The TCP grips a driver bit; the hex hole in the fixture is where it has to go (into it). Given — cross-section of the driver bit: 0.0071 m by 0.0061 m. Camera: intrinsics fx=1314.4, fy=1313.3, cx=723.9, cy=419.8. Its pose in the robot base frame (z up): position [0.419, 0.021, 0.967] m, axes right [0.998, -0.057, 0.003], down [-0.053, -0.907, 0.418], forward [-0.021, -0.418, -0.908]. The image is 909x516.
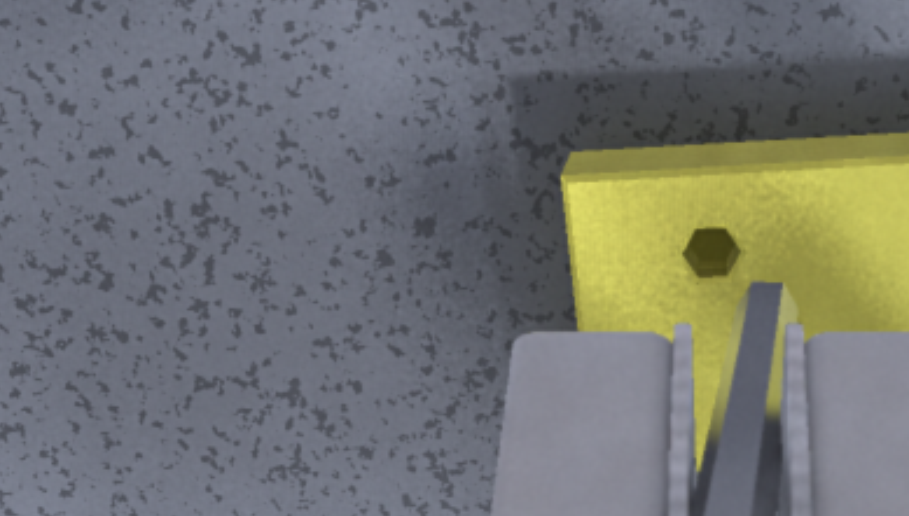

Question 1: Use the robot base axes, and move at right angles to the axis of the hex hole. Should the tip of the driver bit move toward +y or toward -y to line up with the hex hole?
-y

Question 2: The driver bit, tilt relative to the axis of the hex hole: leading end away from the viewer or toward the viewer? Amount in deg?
0°

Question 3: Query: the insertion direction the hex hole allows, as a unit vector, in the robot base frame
[0.00, 0.00, -1.00]

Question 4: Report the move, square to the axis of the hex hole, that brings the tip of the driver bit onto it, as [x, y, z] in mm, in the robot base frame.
[-6.7, -1.7, 0.0]

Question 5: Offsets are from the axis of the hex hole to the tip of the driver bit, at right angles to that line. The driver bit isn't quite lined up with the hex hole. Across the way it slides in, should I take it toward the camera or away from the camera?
away

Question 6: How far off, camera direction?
1.8 mm too close to the camera.

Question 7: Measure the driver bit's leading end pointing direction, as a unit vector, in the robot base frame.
[0.09, 0.01, -1.00]

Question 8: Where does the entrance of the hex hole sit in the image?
(711, 254)

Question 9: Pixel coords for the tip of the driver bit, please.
(767, 306)

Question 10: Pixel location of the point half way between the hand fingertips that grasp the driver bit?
(737, 405)

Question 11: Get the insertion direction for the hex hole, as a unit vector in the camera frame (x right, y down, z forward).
[0.00, -0.42, 0.91]

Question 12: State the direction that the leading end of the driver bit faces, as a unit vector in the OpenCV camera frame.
[0.09, -0.43, 0.90]

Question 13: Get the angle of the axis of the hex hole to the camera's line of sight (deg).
18°

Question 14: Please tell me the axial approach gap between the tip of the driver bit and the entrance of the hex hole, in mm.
26.3 mm

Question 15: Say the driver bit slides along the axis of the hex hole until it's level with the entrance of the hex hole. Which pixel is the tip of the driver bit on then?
(760, 239)
